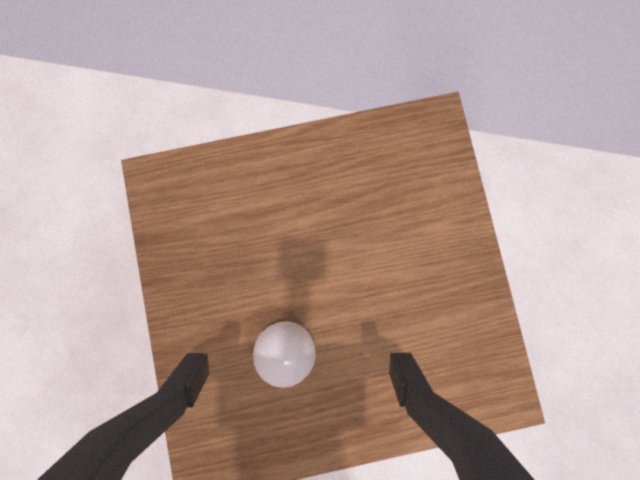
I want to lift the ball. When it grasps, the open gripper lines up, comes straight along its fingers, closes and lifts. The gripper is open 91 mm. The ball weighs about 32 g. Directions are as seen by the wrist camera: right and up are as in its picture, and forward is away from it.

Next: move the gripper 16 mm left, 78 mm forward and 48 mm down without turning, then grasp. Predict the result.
It slips out as the fingers close.

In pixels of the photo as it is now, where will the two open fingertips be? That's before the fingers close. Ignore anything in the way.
(223, 387) and (345, 387)

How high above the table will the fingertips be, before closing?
24 mm

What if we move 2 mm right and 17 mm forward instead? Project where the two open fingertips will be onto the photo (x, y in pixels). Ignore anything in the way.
(222, 351) and (386, 351)

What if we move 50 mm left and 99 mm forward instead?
(189, 316) and (301, 316)

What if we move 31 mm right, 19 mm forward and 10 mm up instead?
(275, 332) and (437, 332)

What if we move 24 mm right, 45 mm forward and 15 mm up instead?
(270, 314) and (412, 313)

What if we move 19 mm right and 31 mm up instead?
(246, 301) and (426, 301)

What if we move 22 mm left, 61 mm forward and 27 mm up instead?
(207, 290) and (339, 289)

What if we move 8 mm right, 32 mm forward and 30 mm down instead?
(239, 392) and (390, 392)
